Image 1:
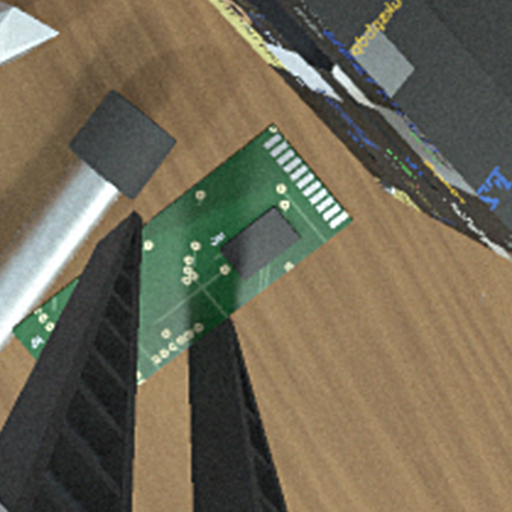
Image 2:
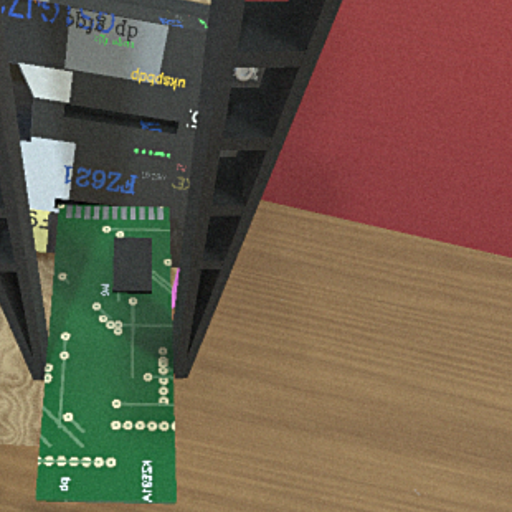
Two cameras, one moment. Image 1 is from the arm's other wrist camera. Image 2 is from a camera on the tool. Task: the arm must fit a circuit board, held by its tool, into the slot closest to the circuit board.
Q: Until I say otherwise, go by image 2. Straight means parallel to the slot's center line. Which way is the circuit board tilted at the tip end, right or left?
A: Right

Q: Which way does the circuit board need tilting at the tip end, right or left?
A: Left

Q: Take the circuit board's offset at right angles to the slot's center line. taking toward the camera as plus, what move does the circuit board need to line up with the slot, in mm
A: -6 mm

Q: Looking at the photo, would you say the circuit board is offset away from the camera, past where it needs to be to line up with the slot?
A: No

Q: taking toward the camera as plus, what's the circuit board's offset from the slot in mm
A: +6 mm

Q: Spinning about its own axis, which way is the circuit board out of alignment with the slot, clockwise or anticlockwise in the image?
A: It's out anticlockwise.

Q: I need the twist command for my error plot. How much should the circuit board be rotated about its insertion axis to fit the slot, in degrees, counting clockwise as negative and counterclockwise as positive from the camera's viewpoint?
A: -10°

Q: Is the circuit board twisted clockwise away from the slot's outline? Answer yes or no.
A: No

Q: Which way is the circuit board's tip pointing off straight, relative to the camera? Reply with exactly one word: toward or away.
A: toward

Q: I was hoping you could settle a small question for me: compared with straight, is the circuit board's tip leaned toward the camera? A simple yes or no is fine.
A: Yes

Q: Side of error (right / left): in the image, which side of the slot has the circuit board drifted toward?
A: Right

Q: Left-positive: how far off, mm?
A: -2 mm

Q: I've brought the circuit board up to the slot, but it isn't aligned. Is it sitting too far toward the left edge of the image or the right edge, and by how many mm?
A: The right edge, 2 mm
